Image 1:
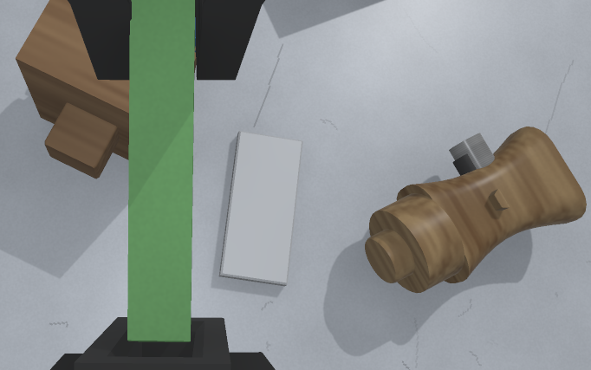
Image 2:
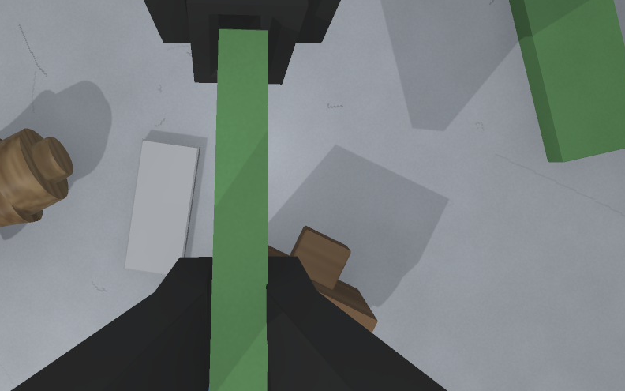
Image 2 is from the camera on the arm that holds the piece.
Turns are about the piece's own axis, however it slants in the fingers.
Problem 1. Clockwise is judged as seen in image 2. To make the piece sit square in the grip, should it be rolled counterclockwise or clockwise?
counterclockwise
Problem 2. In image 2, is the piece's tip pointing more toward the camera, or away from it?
away
